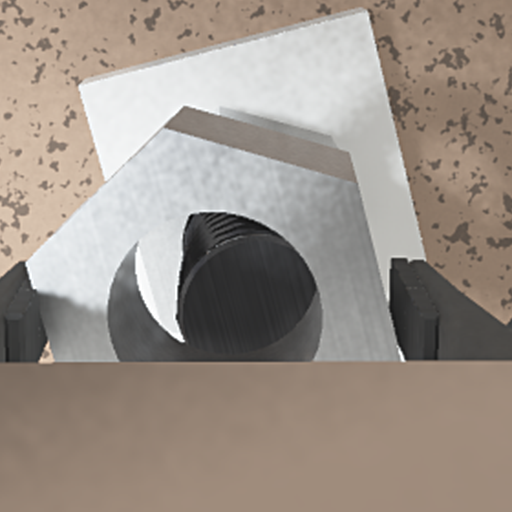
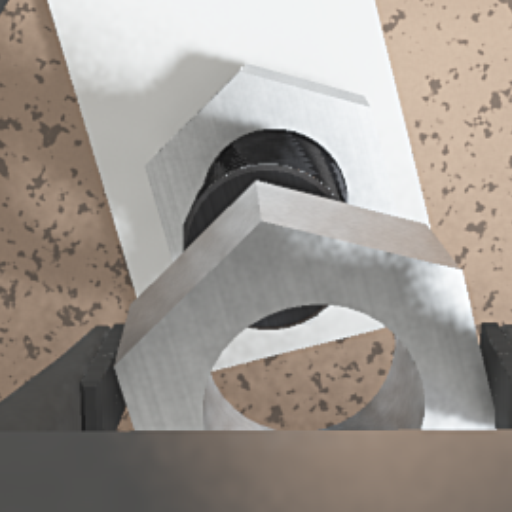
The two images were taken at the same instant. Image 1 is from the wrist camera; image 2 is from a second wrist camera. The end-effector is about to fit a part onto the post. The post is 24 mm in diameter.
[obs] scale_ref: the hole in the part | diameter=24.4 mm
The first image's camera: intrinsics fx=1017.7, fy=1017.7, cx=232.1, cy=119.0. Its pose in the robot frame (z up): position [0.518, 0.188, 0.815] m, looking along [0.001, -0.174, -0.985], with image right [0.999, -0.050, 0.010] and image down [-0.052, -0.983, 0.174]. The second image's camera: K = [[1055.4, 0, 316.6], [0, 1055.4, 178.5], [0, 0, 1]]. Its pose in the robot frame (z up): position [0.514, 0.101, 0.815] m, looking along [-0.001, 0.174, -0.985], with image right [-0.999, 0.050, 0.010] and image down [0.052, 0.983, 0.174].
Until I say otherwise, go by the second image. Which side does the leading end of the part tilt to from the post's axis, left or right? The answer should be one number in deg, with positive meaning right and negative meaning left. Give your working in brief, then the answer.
Leading end at (301, 343)
20 mm back along its center line: (314, 409)
If it were straight, that would be at (300, 403)
The difference has a component of 14.4 px right
At about 9.14 px/mm, that's 14.4 / 9.14 = 1.6 mm
Its back end leans asin(1.6 / 20) = 5° that way, so its leading end points left
Answer: -5
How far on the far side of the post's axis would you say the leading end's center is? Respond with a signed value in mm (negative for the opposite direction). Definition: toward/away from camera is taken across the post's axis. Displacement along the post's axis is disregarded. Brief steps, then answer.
The second image: leading end at (301, 343), post at (267, 249)
The first image: leading end at (227, 266), post at (258, 314)
Let g be the gap along the axis, d the offset away from the second image's camera, and s the offset to the right in the second image
s ≈ 5.2 mm
In the second image it looks 11.2 mm out along the axis: 0.24 g + 0.97 d - 0.07 s = 11.2
In the first image it looks -6.6 mm out along the axis: 0.36 g - 0.92 d - 0.16 s = -6.6
Solving: g = 8.8 mm, d = 9.7 mm
Answer: 9.7
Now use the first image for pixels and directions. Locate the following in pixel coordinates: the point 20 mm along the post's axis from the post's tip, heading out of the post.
(264, 373)
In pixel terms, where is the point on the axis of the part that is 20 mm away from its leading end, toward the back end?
(214, 316)
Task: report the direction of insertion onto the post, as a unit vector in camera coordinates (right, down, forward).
[-0.01, -0.17, 0.98]
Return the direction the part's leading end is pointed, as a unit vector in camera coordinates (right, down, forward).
[0.07, -0.14, 0.99]
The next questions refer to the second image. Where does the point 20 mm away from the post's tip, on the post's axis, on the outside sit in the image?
(261, 291)
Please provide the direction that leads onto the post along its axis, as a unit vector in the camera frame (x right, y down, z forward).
[-0.01, -0.17, 0.98]
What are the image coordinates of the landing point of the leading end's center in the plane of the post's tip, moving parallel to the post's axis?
(301, 322)
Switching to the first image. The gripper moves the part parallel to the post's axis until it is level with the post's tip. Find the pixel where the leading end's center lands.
(226, 246)
